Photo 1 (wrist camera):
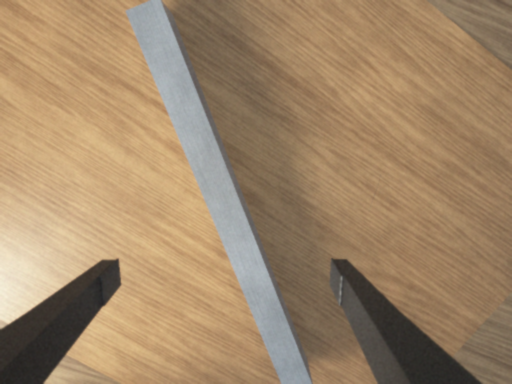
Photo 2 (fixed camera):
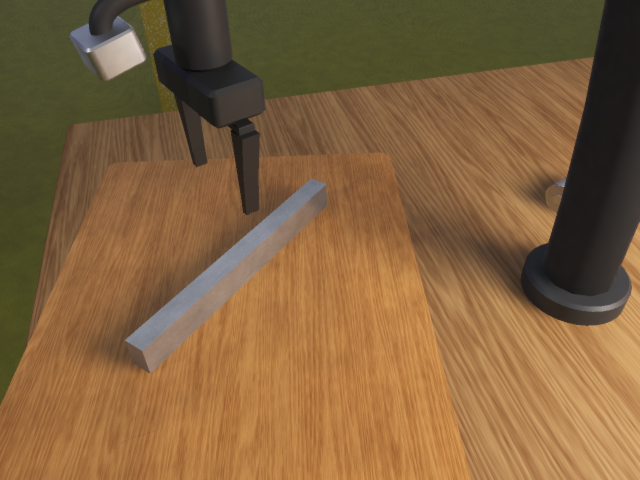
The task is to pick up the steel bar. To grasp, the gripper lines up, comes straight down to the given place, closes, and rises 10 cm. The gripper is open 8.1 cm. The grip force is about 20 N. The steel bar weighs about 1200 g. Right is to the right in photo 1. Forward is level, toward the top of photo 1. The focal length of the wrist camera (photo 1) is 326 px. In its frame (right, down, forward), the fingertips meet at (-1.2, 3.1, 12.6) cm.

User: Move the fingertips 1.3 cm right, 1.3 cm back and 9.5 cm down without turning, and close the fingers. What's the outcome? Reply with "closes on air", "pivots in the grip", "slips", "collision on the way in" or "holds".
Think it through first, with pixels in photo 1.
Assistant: Open fingertips: (196, 225) and (315, 225)
Their height above the table: 0.7 cm
Way in: clear.
The fingers overlap it by 2.2 cm from their tips.
Width at the pads: 2.4 cm
Once gripped, the pads press on it about 20° from head-on.
Weight: about 1200 g
Center of mass: (233, 218), 0.8 cm horizontally from the middle of where it's gripped
That's more twist than the pads can resist.
Answer: pivots in the grip
